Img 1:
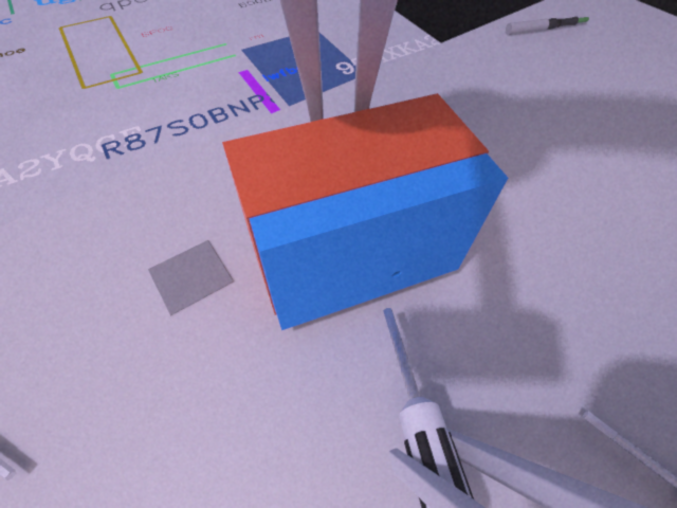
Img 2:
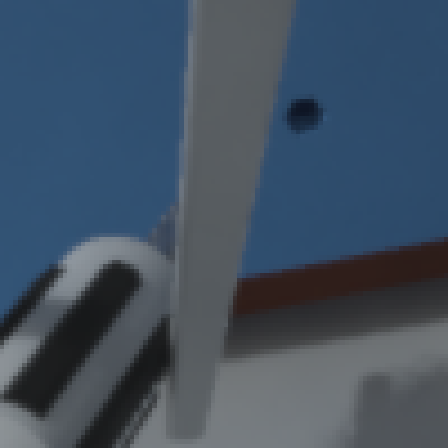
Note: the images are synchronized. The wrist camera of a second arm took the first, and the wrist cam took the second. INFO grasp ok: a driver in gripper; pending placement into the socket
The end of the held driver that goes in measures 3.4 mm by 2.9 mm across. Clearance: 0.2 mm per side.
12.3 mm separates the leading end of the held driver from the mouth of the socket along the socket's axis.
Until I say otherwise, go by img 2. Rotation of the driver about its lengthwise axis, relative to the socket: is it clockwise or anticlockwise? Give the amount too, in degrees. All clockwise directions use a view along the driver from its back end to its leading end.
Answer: Can't tell exactly from this view: somewhere between 18 degrees clockwise and 12 degrees anticlockwise. A closer look or another angle would help.

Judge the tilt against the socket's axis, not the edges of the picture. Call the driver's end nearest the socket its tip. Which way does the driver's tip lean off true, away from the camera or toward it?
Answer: Away

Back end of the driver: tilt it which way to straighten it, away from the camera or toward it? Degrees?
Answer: Away from the camera, 11°

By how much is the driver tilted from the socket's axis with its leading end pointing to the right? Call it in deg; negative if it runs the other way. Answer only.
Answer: 12

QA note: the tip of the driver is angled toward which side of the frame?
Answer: Right

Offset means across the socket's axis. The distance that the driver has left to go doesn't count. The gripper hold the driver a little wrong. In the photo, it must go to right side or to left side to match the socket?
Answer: Right side

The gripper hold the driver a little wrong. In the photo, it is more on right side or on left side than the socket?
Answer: Left side

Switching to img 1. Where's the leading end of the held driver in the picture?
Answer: (387, 310)

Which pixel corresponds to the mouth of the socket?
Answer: (396, 274)

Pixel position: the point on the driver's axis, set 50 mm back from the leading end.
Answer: (435, 465)

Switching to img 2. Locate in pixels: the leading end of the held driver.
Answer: (209, 187)

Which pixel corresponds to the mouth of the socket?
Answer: (304, 116)

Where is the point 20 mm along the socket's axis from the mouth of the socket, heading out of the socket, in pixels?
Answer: (320, 209)

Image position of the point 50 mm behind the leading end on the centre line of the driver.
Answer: (75, 370)

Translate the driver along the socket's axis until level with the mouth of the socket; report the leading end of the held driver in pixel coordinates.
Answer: (204, 132)

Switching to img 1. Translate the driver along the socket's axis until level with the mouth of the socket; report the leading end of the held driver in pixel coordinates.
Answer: (373, 281)

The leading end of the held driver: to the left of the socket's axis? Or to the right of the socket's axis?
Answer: left
